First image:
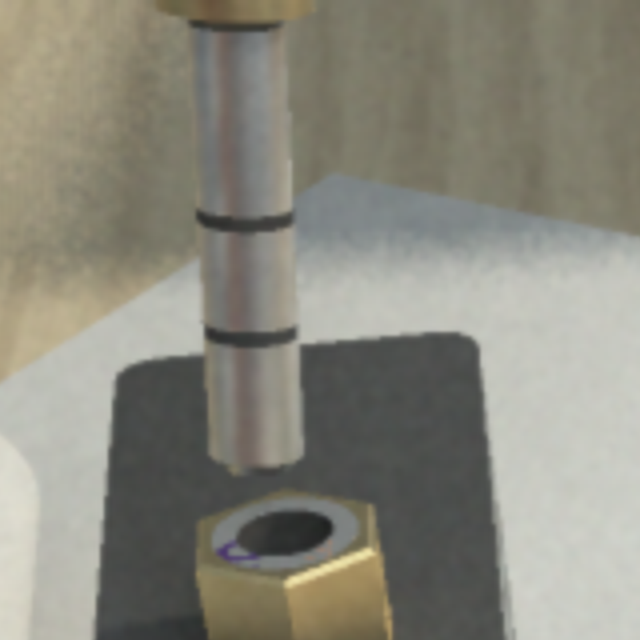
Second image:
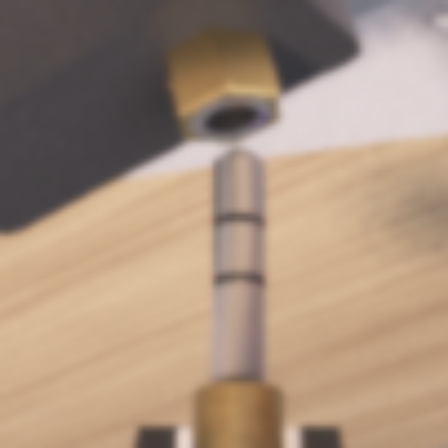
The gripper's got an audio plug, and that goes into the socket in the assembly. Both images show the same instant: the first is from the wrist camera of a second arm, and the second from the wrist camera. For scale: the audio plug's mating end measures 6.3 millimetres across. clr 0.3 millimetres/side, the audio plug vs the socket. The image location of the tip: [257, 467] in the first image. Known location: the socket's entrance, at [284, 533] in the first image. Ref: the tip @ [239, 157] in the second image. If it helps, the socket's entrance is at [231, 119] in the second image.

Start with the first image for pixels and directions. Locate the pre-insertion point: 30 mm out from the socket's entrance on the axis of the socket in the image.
[211, 109]
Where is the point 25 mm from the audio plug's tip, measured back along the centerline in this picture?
[239, 88]
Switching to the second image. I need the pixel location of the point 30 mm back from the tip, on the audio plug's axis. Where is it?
[239, 393]
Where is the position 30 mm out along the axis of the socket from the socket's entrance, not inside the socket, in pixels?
[285, 344]
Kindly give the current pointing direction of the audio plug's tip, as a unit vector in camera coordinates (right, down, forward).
[0.02, -0.98, 0.20]
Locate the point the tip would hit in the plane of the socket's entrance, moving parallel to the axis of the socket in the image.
[230, 124]
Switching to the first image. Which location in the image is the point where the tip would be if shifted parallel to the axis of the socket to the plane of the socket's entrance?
[268, 529]
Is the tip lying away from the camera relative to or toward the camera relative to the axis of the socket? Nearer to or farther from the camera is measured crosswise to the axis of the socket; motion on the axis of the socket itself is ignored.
Away
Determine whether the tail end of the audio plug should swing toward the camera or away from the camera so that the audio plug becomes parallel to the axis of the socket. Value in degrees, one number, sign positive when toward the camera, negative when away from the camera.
10
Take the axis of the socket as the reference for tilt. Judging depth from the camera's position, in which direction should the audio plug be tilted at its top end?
Toward the camera's position
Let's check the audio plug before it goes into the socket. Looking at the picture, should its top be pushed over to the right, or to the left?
Left
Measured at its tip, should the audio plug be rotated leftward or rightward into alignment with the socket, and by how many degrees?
Rightward, 7°
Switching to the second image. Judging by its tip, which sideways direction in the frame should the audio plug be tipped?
Left
